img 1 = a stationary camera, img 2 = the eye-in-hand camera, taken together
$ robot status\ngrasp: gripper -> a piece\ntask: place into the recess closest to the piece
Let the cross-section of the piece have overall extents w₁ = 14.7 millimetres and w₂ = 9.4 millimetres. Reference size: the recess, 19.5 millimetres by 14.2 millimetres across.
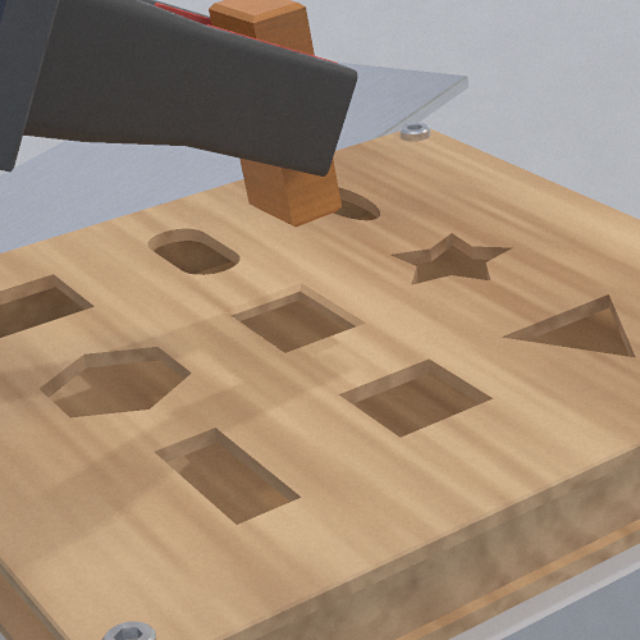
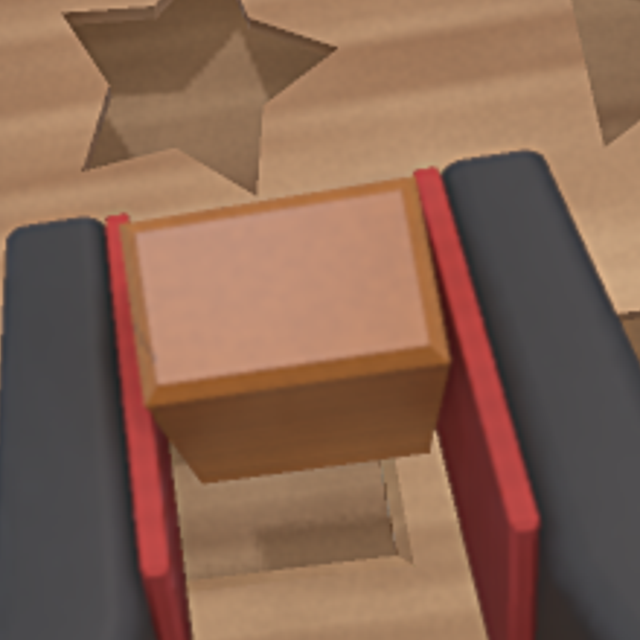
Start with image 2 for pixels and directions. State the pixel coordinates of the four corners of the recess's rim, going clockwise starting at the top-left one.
(113, 403), (365, 369), (398, 553), (137, 585)

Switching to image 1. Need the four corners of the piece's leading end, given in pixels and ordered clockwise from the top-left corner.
(256, 207), (295, 193), (335, 211), (295, 227)

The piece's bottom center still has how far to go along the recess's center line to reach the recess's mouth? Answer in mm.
21.0 mm

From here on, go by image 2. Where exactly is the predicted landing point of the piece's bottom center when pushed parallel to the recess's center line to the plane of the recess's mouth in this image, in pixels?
(301, 458)

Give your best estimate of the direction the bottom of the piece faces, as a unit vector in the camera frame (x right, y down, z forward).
[0.23, 0.24, 0.94]

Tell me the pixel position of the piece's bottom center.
(303, 400)

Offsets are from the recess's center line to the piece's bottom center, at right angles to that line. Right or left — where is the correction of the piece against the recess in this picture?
Left

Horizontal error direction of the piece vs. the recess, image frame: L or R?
R

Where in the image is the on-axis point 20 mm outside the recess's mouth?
(246, 424)

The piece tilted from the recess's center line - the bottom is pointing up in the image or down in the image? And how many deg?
up, 3.2°

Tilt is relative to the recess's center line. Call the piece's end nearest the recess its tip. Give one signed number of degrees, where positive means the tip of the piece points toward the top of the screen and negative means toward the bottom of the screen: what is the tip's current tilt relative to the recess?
3.2

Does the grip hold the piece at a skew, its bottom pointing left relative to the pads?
no

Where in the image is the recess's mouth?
(252, 476)

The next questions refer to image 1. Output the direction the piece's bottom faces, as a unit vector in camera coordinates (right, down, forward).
[0.13, 0.87, 0.47]

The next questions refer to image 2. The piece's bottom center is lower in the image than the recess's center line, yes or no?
no

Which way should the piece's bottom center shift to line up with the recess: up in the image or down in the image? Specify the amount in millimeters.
down, 1.3 mm

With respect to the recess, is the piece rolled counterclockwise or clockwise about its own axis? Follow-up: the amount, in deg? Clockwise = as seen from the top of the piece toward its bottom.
0.0°

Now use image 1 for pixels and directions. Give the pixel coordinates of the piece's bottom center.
(295, 209)

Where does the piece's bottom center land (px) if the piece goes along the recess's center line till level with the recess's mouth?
(309, 322)

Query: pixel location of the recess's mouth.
(293, 316)

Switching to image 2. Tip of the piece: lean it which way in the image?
Left

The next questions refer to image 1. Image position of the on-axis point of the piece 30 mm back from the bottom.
(261, 34)

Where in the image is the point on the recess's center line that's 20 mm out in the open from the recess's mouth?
(280, 210)
